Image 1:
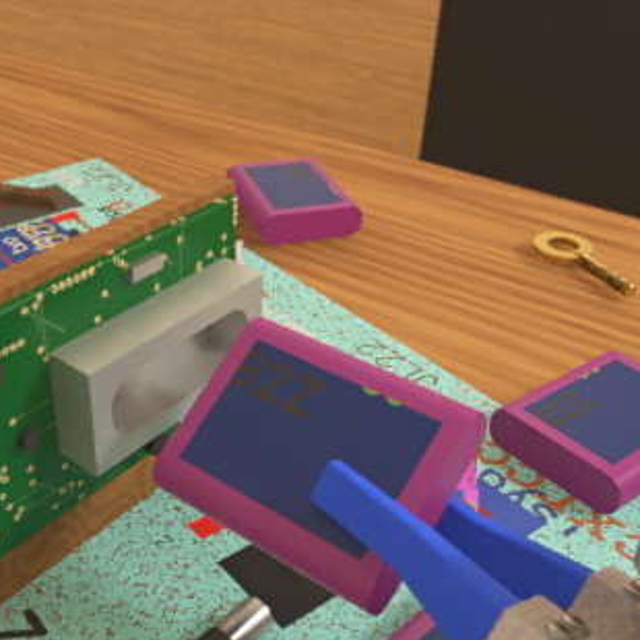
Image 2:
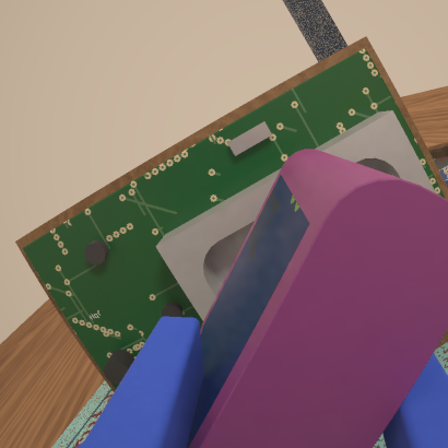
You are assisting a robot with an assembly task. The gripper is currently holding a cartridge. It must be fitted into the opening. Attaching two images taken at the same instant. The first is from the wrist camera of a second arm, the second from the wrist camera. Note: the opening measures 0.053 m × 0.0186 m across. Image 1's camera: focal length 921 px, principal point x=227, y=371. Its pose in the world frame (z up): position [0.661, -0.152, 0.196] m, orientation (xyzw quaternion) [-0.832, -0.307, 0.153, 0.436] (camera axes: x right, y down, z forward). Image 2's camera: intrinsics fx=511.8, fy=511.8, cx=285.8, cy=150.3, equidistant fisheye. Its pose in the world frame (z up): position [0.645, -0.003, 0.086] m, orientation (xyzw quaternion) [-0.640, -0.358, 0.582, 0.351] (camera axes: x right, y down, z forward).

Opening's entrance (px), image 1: x=184, y=369
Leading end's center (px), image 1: x=213, y=402
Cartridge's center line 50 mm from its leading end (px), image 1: x=387, y=491
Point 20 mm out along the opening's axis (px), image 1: x=243, y=399
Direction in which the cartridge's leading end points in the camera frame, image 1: [-0.77, -0.37, 0.53]
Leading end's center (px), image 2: x=274, y=263
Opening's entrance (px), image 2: x=306, y=235
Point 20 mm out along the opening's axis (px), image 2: x=317, y=256
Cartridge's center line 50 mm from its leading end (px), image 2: x=293, y=377
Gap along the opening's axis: 17.3 mm
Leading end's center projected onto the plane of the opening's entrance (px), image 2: x=271, y=243
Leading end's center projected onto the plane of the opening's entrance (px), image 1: x=162, y=375
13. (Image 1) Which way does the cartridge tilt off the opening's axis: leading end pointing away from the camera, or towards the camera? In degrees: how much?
0 deg
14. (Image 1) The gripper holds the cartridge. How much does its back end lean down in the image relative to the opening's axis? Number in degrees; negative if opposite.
0
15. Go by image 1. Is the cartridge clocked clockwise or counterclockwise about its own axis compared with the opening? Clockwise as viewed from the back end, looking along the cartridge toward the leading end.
Counterclockwise
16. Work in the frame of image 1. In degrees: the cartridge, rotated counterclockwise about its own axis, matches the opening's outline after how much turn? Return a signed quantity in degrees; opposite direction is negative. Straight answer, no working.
-33
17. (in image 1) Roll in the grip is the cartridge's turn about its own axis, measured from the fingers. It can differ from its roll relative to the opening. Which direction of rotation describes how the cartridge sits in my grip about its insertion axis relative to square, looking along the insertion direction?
Clockwise
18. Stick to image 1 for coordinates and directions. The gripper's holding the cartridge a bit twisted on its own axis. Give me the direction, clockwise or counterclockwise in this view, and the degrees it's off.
Clockwise, 27°
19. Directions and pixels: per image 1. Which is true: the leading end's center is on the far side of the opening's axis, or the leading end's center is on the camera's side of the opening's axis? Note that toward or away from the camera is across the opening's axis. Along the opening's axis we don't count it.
Camera's side
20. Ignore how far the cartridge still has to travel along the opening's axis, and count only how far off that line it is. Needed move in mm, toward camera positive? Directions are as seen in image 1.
-7.7 mm
